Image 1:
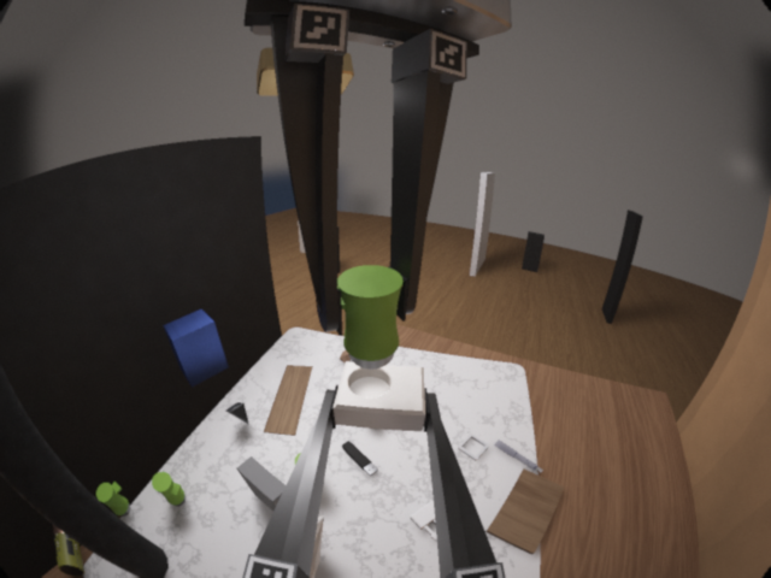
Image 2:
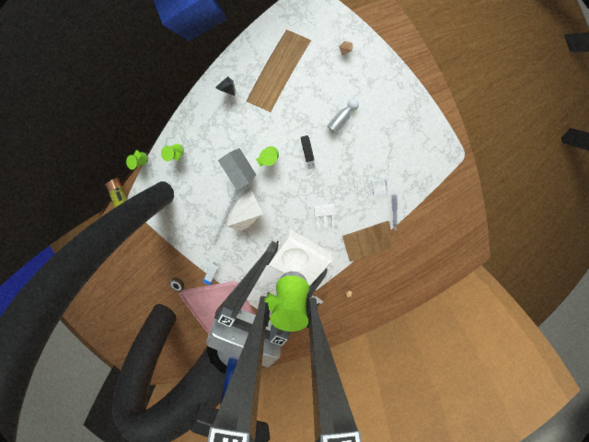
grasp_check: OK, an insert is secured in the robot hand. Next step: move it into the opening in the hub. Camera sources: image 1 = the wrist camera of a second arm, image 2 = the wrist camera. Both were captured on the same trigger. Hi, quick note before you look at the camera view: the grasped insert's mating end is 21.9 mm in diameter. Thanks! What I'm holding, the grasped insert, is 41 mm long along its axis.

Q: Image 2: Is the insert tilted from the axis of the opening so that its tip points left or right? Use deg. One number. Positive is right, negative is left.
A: 2

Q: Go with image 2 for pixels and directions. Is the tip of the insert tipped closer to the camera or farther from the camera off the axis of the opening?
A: Closer

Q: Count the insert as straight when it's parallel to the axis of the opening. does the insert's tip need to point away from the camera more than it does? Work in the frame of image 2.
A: yes

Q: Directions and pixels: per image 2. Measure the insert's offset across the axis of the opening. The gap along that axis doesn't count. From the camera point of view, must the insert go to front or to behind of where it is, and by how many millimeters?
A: To front, 4 mm

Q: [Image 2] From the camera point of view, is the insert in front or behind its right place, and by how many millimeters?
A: Behind, 4 mm

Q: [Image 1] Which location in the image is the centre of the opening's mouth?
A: [369, 381]

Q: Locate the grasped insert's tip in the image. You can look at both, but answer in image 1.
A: [371, 353]

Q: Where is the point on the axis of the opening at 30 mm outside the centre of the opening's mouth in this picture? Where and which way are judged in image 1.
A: [369, 337]

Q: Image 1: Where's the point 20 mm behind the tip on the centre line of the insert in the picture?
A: [370, 321]

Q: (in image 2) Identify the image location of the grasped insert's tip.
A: [293, 280]

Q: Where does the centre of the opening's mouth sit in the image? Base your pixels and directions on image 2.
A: [295, 259]

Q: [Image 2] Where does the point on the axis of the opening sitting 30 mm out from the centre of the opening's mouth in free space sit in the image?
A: [294, 282]

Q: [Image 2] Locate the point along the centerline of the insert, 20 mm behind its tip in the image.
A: [291, 298]

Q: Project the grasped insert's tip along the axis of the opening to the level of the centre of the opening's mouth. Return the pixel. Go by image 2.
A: [294, 263]

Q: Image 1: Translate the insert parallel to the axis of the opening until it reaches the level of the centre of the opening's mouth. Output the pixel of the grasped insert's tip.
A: [371, 387]
